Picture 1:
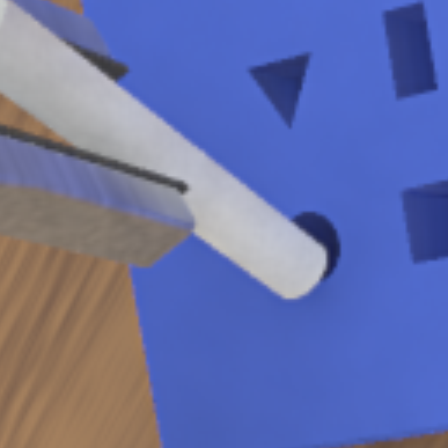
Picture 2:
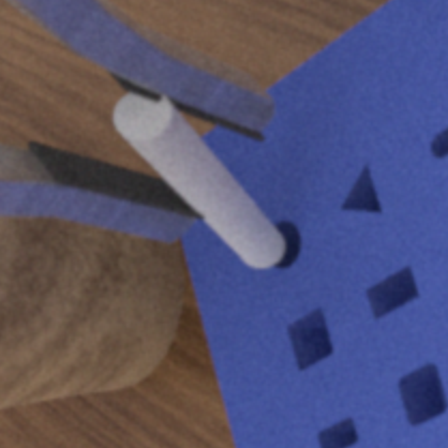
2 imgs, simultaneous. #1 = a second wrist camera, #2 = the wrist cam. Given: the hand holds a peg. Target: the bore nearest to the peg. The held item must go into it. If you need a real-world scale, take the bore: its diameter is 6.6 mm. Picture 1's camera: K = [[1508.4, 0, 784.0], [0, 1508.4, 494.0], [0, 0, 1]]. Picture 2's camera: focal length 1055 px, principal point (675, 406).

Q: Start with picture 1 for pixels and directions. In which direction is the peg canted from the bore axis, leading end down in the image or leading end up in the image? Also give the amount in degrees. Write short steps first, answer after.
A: Leading end at (300, 270)
30 mm back along its center line: (31, 66)
If it were straight, that would be at (39, 263)
The difference has a component of 200.8 px up in the image
At about 13.68 px/mm, that's 200.8 / 13.68 = 14.7 mm
Its back end leans asin(14.7 / 30) = 29° that way, so its leading end points down in the image
=> 29° down

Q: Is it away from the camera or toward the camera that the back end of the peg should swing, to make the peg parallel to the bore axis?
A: Toward

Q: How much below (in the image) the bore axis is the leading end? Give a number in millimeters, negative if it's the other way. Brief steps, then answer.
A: Leading end at (300, 270), bore at (310, 247)
Gap along the axis ≈ 1.6 mm
Pushed straight in, it lands at (311, 271)
Its miss has a component of 23.6 px down in the image
Scale that way ≈ 10.88 px/mm
Offset = 23.6 / 10.88 = 2.2 mm
=> 2.2
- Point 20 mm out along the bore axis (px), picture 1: (152, 239)
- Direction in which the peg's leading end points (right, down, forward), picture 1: [0.42, 0.39, 0.82]
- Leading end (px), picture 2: (262, 247)
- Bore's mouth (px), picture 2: (283, 244)
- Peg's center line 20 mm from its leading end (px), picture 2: (202, 180)
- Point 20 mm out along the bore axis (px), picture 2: (151, 218)
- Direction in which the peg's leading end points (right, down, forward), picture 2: [-0.02, 0.25, 0.97]
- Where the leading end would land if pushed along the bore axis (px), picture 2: (272, 249)

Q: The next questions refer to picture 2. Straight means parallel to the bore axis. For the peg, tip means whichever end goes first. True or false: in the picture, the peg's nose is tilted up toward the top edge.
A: False
